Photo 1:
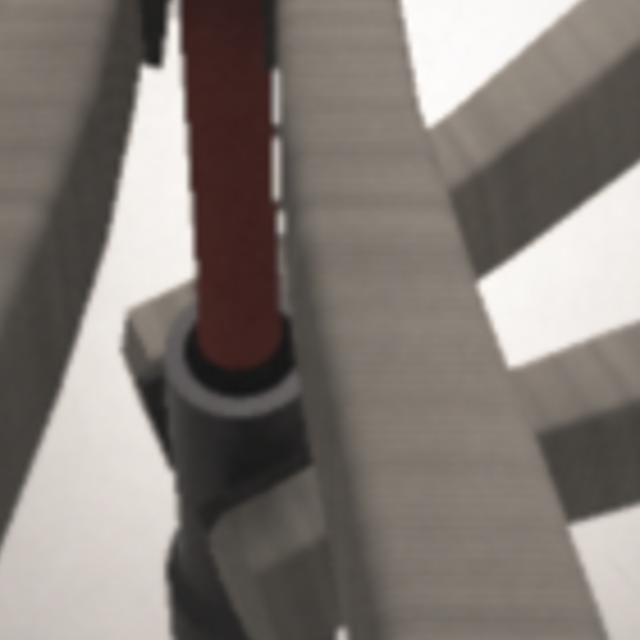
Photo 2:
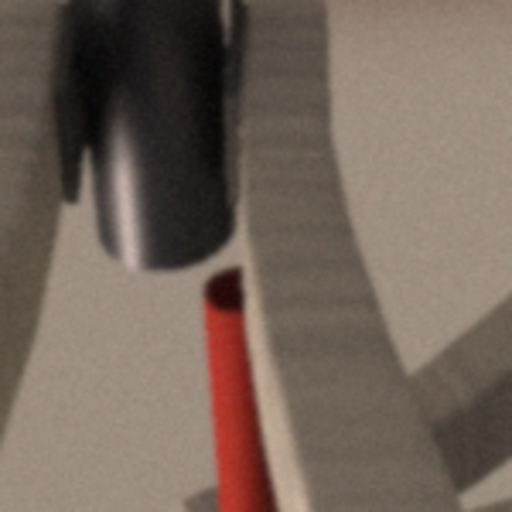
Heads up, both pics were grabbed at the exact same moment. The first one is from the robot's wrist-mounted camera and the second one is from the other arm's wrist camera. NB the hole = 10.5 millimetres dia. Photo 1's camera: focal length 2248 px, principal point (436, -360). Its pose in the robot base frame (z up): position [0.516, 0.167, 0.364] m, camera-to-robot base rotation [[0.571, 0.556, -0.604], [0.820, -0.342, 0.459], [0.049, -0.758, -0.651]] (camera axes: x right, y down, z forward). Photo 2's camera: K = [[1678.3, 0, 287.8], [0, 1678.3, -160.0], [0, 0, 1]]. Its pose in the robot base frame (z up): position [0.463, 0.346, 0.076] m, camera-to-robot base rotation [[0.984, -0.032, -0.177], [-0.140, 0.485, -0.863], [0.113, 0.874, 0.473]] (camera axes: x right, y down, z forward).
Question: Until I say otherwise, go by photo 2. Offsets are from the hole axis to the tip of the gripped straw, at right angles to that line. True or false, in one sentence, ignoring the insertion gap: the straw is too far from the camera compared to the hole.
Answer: True, it is too far from the camera.

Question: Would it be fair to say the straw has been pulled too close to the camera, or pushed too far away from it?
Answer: pushed

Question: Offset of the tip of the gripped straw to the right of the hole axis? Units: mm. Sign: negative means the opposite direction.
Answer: 6

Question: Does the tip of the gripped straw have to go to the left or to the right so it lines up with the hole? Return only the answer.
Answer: Left

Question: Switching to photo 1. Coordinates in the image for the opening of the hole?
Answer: (242, 348)

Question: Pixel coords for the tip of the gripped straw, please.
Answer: (239, 332)

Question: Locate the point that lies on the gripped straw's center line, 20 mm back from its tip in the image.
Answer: (232, 173)

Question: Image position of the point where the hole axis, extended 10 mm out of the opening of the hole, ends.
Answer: (238, 276)

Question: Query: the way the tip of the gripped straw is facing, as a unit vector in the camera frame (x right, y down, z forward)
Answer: [-0.02, 0.80, 0.59]

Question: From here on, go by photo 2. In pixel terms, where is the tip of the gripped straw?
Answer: (236, 289)

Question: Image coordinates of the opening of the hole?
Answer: (167, 223)

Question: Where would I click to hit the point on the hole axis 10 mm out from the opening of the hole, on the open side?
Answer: (174, 300)

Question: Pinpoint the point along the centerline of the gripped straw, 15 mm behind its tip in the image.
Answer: (243, 396)

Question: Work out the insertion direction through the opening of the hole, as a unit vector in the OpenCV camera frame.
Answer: [-0.04, -0.88, -0.47]

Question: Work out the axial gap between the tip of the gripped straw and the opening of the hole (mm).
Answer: 11

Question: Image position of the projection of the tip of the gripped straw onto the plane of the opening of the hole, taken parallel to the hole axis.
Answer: (230, 205)

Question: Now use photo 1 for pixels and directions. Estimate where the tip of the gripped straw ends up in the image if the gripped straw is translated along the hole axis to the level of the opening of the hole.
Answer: (243, 412)

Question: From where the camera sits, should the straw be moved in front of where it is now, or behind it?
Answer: behind

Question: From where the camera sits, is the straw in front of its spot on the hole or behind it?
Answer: in front

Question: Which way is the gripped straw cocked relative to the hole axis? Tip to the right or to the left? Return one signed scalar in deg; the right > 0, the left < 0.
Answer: 0
